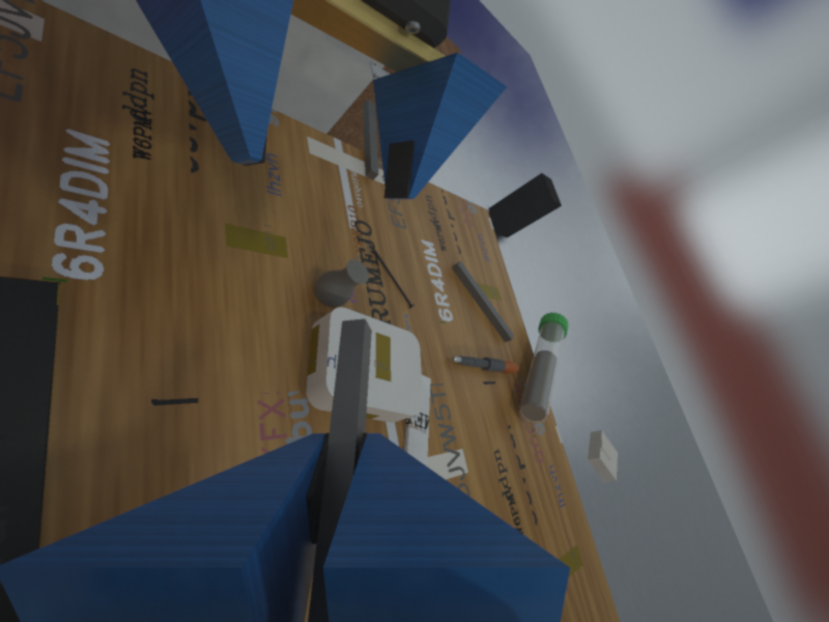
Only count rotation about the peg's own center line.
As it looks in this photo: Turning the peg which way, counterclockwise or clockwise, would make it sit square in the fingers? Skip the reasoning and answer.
Clockwise

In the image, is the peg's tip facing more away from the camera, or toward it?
Away
